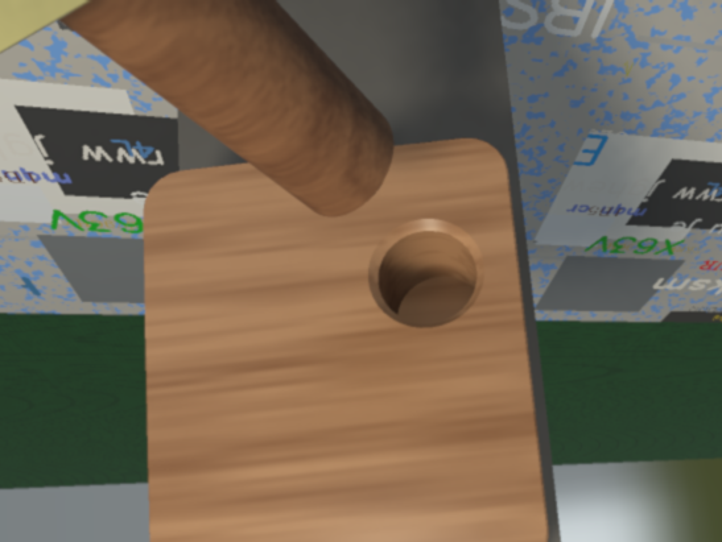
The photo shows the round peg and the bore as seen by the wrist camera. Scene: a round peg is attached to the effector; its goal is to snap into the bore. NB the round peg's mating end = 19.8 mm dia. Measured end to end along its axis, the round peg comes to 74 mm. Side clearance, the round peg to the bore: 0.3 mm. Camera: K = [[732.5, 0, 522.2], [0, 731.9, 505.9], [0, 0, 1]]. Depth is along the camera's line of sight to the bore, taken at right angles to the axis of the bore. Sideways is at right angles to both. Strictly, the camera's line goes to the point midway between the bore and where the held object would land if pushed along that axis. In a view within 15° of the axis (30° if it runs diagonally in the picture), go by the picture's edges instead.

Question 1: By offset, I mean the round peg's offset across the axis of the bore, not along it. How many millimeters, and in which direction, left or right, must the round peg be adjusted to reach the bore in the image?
6.1 mm, right
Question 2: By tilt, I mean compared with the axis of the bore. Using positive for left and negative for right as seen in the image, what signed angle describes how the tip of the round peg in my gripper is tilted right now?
-21.0°
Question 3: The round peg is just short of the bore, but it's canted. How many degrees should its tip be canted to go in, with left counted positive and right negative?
+21.0°
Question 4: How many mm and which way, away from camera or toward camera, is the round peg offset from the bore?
9.7 mm away from the camera.
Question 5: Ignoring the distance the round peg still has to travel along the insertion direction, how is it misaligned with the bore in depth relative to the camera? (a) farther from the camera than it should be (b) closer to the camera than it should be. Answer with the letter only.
a
